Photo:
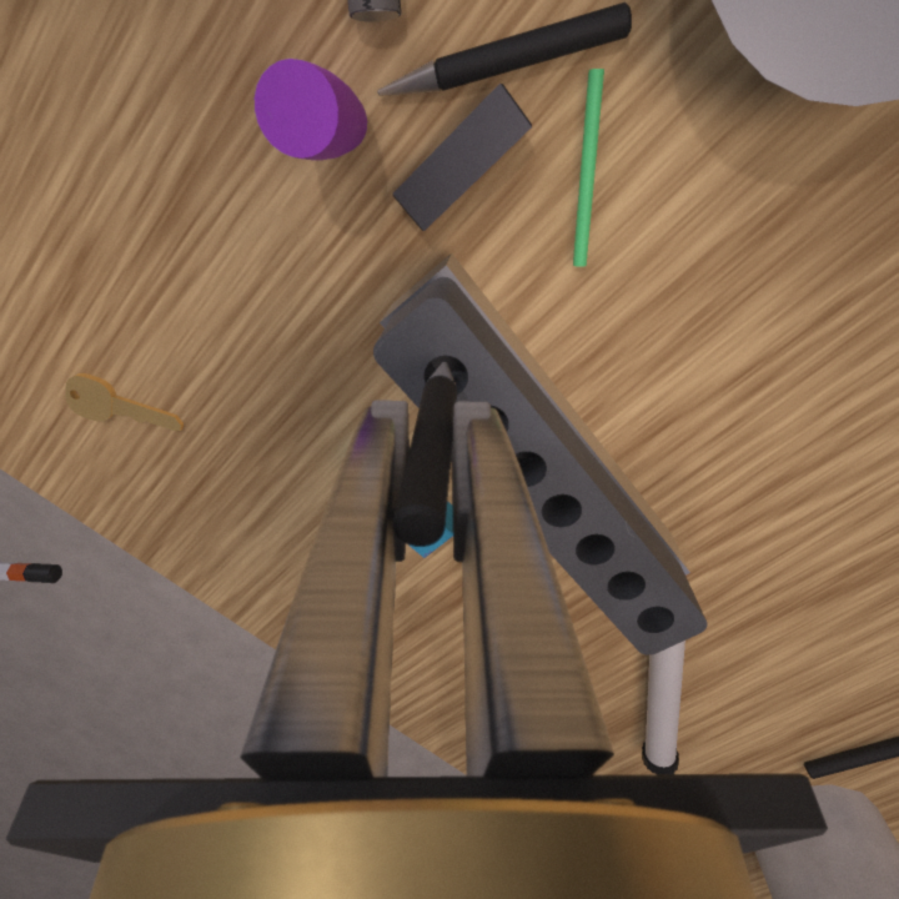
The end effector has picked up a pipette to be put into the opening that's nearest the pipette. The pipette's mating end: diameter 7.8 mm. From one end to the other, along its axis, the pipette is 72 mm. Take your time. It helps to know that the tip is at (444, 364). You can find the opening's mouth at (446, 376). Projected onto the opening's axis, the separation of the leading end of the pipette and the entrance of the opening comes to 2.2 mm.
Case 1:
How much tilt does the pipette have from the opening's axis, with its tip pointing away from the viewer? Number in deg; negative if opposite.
-1

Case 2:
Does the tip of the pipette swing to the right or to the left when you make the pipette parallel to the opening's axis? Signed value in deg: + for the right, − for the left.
1

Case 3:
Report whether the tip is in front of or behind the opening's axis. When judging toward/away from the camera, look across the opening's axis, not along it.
in front

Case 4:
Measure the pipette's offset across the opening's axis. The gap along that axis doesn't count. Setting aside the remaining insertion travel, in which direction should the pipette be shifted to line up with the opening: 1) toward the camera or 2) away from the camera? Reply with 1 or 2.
2

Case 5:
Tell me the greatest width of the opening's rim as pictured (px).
45 px

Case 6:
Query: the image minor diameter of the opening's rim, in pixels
42 px

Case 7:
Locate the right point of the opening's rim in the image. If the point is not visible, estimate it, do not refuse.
(467, 381)

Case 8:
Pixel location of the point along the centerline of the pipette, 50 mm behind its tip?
(429, 457)

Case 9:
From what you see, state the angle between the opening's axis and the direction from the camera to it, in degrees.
21°

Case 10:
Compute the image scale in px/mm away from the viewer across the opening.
3.5

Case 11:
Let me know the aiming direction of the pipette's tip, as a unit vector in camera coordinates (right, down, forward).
[0.05, -0.48, 0.88]

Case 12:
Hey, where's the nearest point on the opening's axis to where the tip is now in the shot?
(445, 379)

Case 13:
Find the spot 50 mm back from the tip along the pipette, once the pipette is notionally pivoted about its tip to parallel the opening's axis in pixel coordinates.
(424, 454)

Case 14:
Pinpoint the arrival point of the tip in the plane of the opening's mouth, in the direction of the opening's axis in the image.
(445, 361)

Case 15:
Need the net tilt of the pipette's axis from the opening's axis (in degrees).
1°
